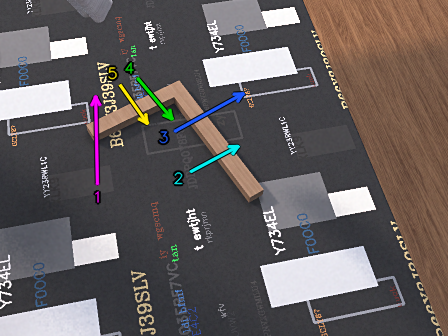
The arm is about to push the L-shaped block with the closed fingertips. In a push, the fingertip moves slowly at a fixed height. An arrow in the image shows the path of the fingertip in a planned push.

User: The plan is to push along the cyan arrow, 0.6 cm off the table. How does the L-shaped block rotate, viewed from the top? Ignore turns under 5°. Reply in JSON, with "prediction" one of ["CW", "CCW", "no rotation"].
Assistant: {"prediction": "CCW"}
